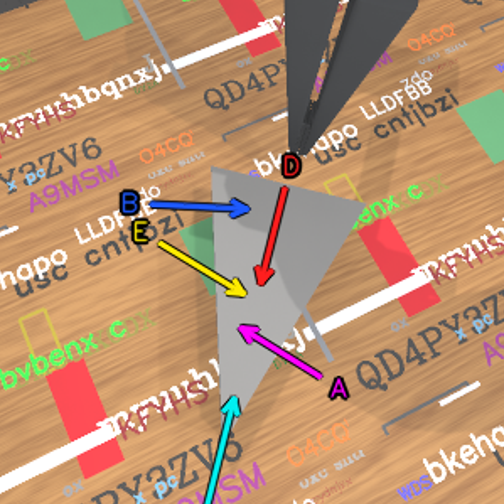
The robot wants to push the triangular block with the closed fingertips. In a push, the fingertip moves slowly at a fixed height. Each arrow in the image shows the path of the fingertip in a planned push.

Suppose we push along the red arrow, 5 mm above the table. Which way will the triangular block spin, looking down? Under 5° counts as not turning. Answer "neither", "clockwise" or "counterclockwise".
neither
